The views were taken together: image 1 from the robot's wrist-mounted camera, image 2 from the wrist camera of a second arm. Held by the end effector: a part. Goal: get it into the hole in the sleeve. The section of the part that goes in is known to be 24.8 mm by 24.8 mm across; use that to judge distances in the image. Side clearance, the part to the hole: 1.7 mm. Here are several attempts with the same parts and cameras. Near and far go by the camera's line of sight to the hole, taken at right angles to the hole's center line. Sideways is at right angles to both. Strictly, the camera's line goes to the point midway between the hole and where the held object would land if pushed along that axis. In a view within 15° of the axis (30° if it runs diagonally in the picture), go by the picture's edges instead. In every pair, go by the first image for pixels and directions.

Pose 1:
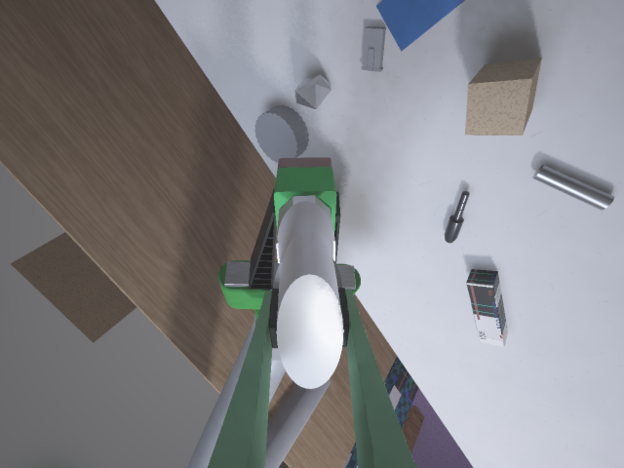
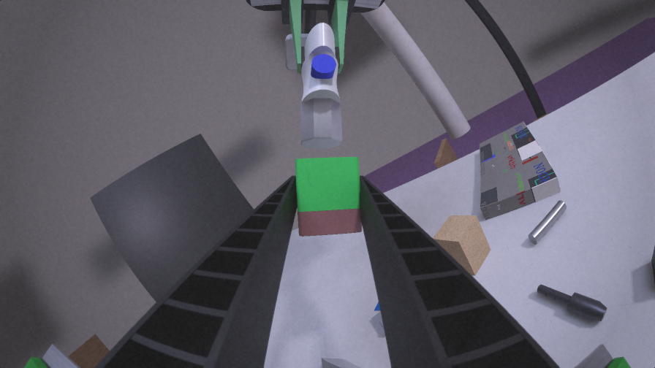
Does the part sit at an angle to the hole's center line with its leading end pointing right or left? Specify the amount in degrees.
Left, 1°

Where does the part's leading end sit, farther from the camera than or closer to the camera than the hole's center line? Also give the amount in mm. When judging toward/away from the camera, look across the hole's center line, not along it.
Closer, 9.3 mm
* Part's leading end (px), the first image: (304, 216)
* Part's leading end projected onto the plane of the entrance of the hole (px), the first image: (304, 202)

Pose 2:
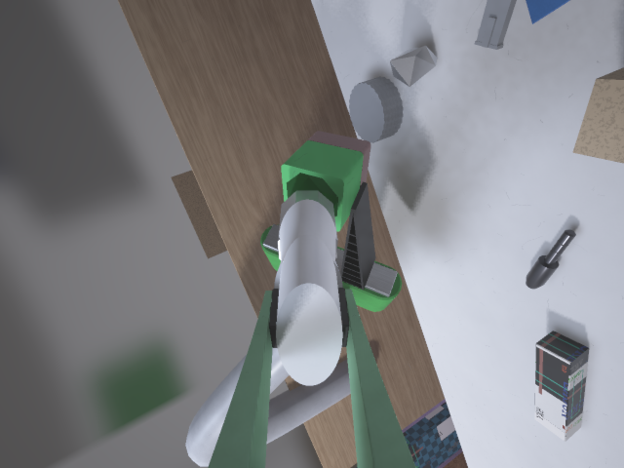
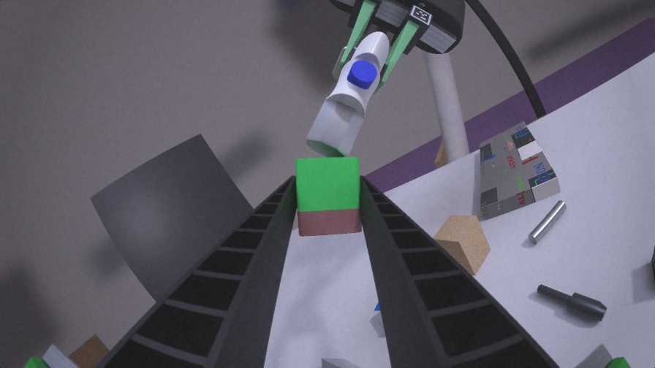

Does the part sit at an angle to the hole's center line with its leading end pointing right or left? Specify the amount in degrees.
Left, 21°

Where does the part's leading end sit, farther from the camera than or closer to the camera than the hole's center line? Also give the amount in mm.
Farther, 2.4 mm
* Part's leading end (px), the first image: (307, 211)
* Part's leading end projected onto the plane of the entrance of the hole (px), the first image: (312, 204)
